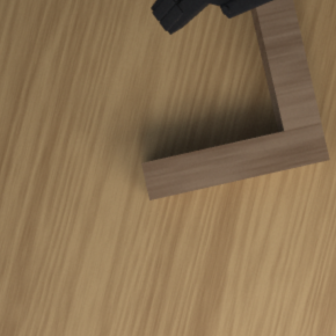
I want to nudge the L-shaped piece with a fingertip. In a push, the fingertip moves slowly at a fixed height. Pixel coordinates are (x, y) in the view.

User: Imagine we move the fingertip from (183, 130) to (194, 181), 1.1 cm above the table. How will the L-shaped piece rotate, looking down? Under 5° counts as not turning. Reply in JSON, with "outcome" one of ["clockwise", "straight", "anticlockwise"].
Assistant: {"outcome": "anticlockwise"}
